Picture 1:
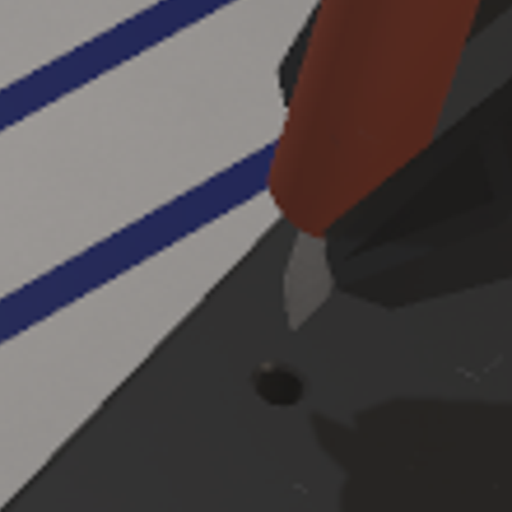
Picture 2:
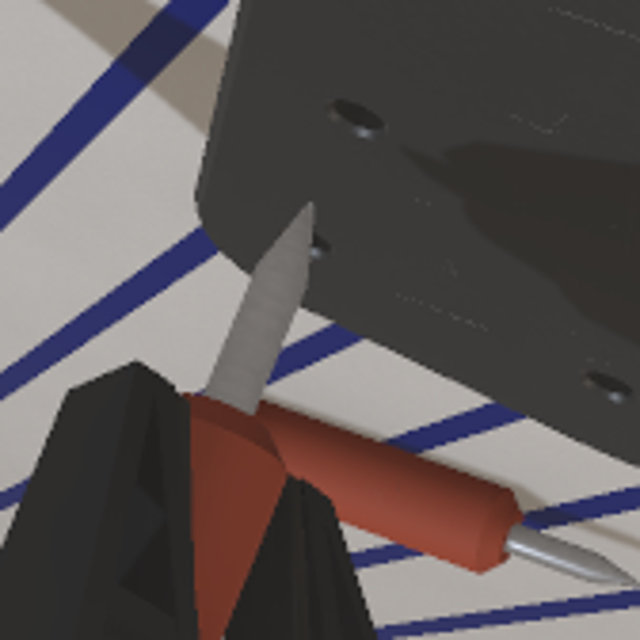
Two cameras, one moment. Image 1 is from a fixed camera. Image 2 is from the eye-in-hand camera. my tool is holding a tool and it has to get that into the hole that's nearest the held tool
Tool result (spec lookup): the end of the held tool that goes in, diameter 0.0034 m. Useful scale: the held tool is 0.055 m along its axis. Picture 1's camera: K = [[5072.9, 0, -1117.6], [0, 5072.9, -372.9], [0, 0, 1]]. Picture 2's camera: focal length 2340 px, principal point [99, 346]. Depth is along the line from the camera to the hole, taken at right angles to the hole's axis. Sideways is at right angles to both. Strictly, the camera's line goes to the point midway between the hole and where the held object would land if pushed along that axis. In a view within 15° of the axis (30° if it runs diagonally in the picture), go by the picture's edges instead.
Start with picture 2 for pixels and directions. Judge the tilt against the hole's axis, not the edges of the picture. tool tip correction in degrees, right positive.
4
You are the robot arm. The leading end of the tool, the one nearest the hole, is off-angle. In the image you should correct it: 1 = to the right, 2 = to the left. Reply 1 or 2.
1
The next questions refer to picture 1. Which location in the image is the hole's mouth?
[279, 384]
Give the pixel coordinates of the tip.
[292, 326]
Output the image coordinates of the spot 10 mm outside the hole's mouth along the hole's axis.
[300, 298]
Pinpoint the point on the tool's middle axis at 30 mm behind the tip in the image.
[375, 77]
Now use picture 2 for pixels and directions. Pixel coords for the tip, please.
[311, 204]
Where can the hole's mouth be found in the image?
[356, 119]
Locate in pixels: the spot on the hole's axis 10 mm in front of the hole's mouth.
[289, 250]
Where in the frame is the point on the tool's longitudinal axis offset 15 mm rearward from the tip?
[222, 417]
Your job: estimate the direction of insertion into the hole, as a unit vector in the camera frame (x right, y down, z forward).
[0.45, -0.85, 0.27]
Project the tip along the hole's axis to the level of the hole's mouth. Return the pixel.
[355, 118]
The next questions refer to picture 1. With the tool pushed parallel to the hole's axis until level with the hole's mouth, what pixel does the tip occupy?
[279, 382]
